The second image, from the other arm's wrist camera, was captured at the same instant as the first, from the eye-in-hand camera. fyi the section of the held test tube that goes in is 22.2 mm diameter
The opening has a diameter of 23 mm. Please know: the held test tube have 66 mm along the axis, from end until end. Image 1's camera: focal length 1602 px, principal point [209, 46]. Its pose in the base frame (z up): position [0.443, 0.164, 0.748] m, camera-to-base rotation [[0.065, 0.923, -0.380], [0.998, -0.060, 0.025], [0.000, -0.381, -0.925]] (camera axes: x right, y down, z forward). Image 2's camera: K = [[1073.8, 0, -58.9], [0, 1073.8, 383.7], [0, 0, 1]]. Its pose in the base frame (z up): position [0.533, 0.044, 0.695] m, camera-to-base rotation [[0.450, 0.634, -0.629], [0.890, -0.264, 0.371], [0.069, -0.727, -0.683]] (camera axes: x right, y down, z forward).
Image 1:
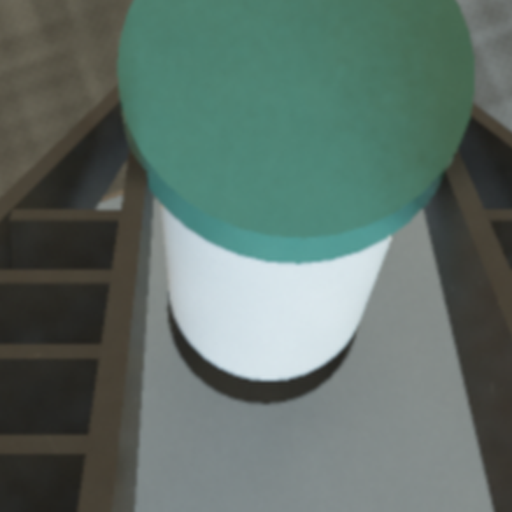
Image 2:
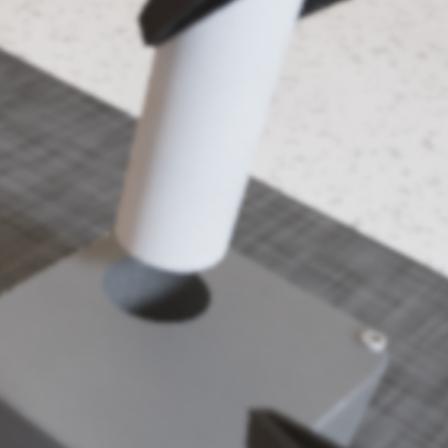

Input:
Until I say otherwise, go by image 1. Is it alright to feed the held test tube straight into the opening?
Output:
Yes. It's lined up and straight, so guide it straight in.
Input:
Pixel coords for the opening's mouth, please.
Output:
[263, 307]
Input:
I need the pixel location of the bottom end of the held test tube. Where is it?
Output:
[267, 282]
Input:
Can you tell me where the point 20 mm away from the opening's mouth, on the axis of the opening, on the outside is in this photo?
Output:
[268, 264]
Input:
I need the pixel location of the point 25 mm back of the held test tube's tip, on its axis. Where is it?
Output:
[275, 219]
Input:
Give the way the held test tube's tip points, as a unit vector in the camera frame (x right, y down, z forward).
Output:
[0.00, 0.38, 0.92]
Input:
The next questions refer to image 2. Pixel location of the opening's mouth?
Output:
[156, 288]
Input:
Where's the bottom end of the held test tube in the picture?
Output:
[169, 240]
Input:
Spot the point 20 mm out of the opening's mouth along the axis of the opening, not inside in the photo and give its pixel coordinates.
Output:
[177, 208]
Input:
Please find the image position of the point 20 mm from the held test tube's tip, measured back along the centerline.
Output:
[191, 153]
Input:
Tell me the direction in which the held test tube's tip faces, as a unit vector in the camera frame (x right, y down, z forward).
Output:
[-0.07, 0.73, 0.68]
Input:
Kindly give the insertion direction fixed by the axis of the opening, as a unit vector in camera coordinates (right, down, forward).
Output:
[-0.07, 0.73, 0.68]
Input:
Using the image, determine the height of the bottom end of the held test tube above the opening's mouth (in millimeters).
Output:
12.3
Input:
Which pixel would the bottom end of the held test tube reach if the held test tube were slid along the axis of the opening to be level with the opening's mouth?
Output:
[156, 288]
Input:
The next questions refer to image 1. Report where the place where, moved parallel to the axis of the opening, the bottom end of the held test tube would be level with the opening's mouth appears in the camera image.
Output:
[263, 307]
